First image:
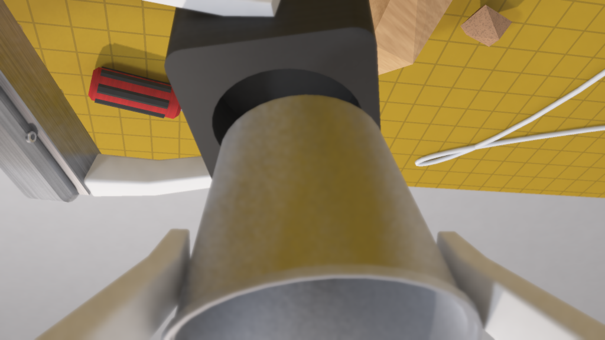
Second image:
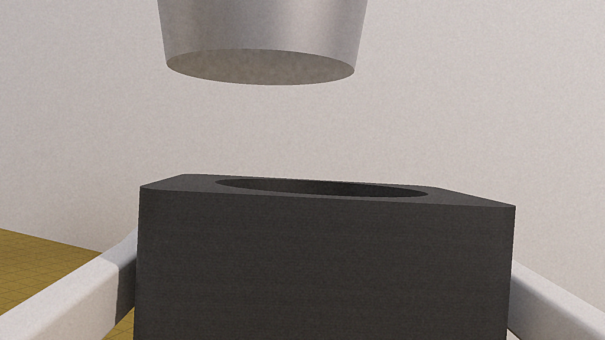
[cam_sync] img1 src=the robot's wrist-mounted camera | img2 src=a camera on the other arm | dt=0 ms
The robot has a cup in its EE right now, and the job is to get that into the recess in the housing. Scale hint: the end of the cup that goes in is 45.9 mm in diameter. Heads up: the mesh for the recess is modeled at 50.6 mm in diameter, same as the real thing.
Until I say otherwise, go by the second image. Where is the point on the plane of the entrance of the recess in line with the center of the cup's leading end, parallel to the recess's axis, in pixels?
(255, 181)

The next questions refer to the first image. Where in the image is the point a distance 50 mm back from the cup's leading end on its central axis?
(318, 322)

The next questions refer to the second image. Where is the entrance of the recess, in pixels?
(321, 186)

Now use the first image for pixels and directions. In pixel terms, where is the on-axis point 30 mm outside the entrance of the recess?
(289, 199)

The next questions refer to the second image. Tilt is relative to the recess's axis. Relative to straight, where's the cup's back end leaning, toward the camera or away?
It's leaning away from the camera.

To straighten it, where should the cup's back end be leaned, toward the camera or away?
It should be leaned toward the camera.

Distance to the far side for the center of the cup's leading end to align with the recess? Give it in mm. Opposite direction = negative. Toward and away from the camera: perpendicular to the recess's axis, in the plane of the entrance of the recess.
-5.7

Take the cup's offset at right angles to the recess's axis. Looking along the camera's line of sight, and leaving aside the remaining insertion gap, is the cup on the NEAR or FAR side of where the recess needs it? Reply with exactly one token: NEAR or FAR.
FAR

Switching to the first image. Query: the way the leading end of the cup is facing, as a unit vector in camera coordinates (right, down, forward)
[-0.07, -0.75, 0.66]

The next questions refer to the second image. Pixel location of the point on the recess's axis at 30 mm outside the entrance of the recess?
(328, 61)

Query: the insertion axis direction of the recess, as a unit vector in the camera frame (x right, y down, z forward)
[-0.06, 1.00, 0.04]

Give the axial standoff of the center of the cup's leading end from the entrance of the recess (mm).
27.8 mm

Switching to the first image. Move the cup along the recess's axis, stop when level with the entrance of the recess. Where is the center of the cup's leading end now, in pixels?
(300, 90)

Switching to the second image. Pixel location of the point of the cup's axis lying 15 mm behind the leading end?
(263, 9)

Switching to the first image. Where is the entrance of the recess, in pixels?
(288, 127)

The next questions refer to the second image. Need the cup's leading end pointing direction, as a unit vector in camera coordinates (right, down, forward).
[-0.02, 1.00, -0.01]

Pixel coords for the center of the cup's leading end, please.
(261, 70)

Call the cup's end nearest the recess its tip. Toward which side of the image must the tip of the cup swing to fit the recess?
Left

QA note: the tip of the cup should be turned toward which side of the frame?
Left

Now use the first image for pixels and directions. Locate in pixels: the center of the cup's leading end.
(302, 157)
